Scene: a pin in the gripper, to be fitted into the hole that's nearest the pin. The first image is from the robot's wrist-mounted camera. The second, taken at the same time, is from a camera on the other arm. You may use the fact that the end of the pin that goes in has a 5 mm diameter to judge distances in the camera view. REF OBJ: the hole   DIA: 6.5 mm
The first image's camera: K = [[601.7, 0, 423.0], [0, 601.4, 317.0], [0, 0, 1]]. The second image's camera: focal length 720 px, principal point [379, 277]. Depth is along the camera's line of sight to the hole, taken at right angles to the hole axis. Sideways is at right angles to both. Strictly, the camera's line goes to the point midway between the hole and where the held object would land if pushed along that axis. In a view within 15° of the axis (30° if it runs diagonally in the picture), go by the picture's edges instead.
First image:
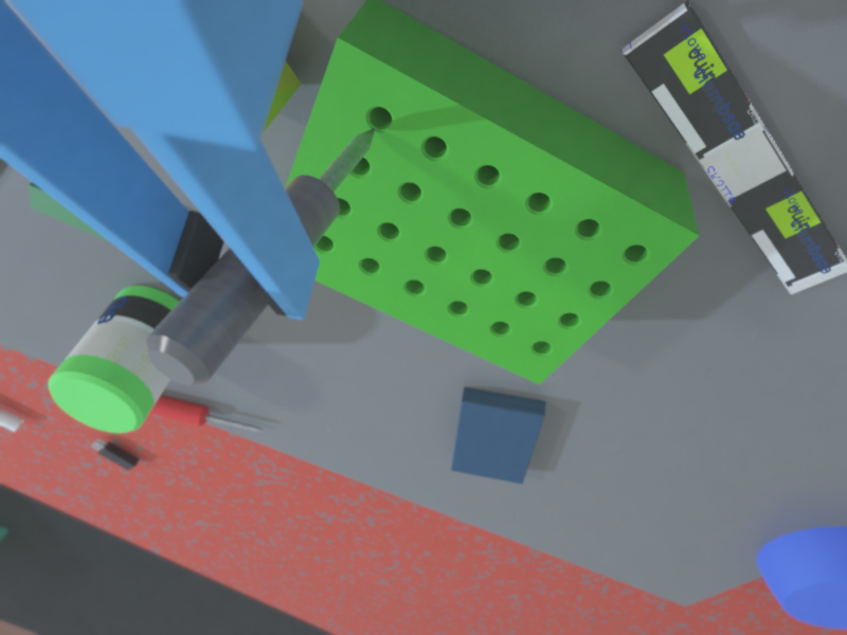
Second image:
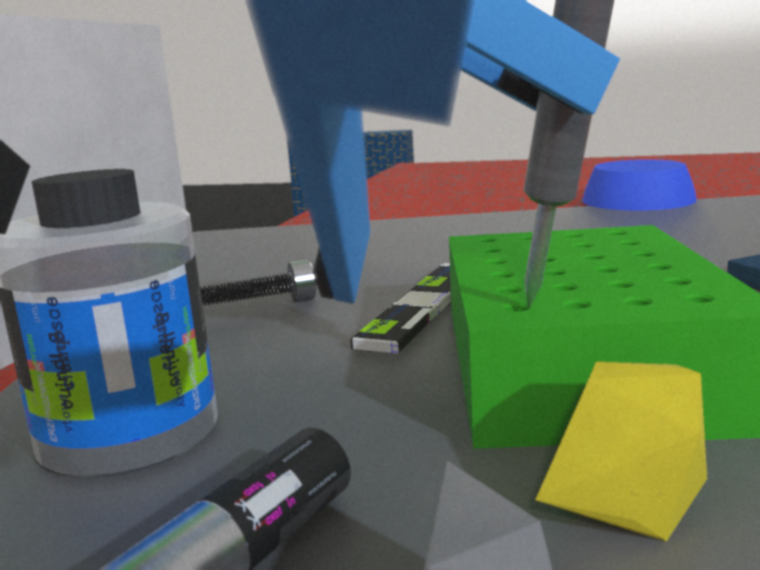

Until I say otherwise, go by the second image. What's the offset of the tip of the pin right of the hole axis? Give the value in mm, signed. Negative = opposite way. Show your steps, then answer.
Leading end at [528, 306], hole at [516, 307]
Gap along the axis ≈ 0.2 mm
Pushed straight in, it lands at [528, 306]
Its miss has a component of 12.2 px right
Scale that way ≈ 3.58 px/mm
Offset = 12.2 / 3.58 = 3.4 mm
Answer: 3.4

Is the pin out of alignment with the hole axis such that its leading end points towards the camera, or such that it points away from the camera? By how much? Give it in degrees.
away, 8°
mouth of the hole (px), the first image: [380, 119]
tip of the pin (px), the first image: [374, 129]
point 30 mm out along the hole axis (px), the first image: [350, 177]
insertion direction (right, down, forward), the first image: [0.18, -0.69, 0.70]
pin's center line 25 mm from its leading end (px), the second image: [543, 223]
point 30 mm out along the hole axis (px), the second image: [515, 203]
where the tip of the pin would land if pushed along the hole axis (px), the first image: [374, 128]
